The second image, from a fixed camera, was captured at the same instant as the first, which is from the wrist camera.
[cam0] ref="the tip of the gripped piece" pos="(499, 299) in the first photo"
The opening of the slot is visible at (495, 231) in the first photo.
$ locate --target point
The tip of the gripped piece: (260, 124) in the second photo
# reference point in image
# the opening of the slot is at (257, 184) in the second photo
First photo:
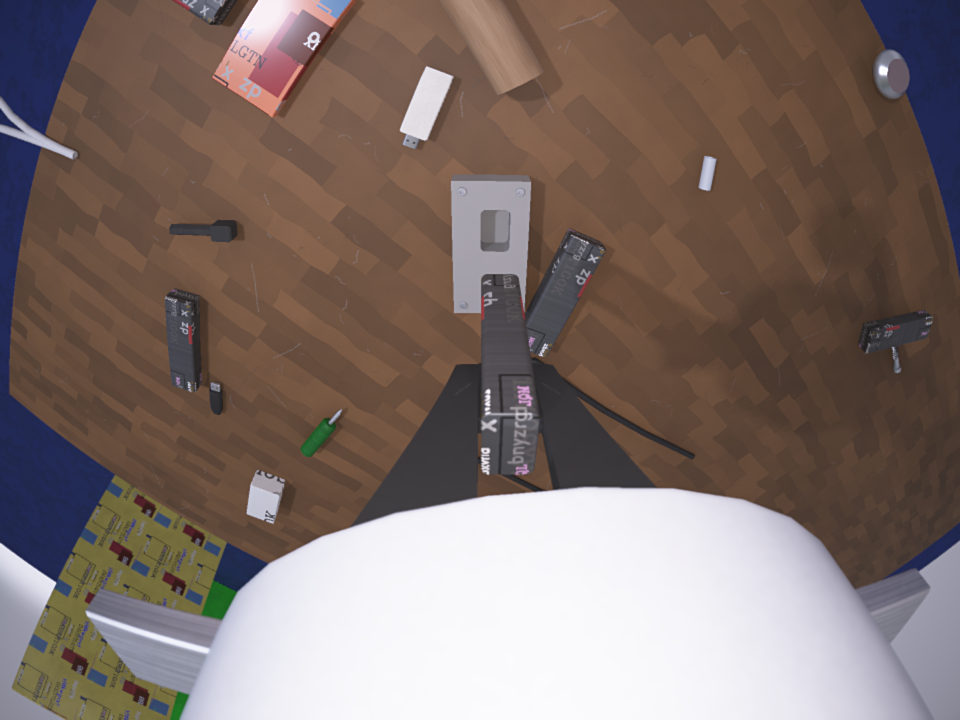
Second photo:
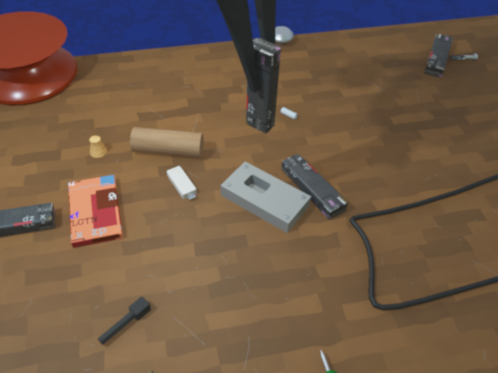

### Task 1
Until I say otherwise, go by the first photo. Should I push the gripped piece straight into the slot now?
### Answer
Yes. It's lined up and straight, so push it straight in.

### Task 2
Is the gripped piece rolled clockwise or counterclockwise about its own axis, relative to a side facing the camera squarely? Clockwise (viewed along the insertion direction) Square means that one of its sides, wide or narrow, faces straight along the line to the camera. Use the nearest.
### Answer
Clockwise
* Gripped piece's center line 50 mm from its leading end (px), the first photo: (505, 378)
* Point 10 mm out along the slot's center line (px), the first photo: (495, 237)
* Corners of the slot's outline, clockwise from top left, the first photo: (480, 209), (510, 210), (509, 251), (480, 251)
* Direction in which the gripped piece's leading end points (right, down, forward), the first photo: [0.00, -0.58, 0.81]
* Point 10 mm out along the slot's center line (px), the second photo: (257, 177)
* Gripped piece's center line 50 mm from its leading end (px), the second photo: (262, 77)
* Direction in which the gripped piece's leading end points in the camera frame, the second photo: [-0.03, 0.67, 0.75]
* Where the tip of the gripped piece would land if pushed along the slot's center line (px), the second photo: (256, 184)
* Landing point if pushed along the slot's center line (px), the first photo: (494, 230)
